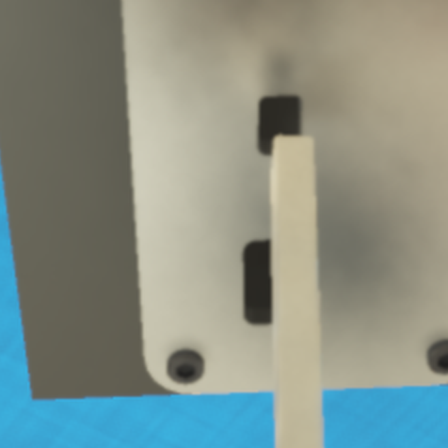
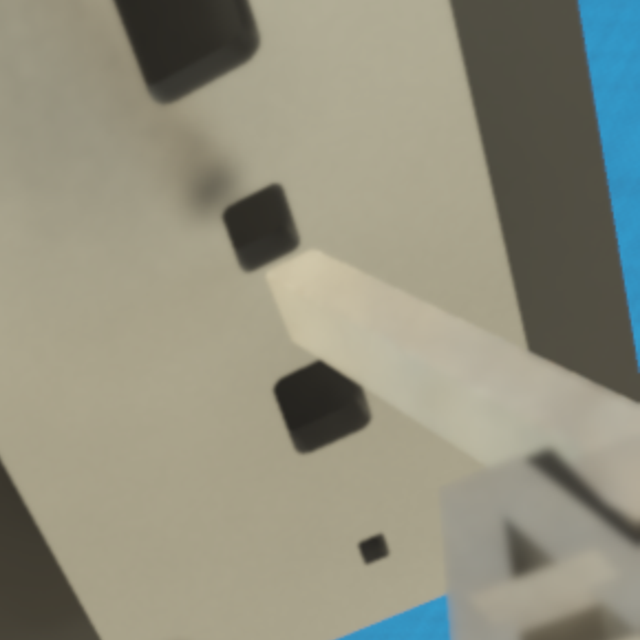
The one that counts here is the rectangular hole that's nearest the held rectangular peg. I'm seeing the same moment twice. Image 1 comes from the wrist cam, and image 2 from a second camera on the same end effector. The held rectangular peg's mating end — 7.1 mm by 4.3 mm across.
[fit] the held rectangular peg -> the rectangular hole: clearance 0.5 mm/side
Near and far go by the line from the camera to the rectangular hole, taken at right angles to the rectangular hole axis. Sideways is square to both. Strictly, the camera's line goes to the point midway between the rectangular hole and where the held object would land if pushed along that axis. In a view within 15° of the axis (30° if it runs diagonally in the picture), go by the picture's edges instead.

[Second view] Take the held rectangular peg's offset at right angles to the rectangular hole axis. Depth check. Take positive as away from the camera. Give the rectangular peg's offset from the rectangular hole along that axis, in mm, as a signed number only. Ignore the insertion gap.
+1.0

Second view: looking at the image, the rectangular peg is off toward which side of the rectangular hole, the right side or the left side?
the left side

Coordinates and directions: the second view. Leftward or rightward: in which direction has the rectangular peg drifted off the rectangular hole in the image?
Leftward

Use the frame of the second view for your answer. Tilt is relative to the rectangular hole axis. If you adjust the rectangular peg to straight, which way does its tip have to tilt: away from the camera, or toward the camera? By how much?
Toward the camera, 19 degrees
